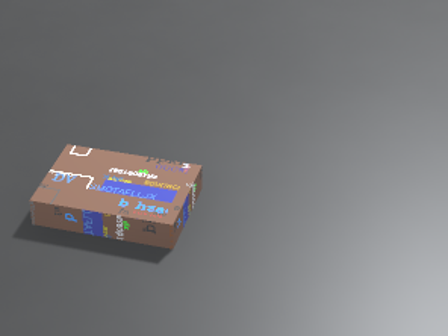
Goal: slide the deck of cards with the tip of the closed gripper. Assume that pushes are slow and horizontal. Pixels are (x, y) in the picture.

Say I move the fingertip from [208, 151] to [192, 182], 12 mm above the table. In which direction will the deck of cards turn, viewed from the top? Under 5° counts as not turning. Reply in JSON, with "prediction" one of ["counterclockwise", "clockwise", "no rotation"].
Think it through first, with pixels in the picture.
In the picture, it goes mostly down.
The center of mass is at [117, 194]. Projected to the push's height, it's at [117, 189].
The push's line passes right of the center of mass.
Pushing down, right of the center of mass, turns it clockwise.
Answer: {"prediction": "clockwise"}
